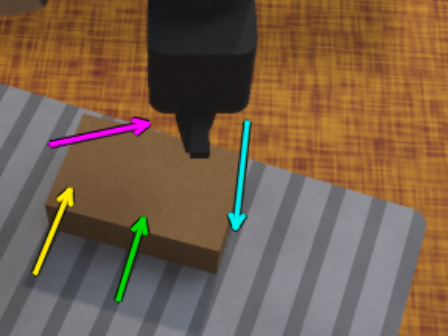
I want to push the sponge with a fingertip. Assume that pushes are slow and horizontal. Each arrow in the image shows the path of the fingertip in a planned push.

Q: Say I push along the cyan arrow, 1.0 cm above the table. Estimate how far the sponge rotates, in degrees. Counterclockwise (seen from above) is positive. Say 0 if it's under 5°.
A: -34
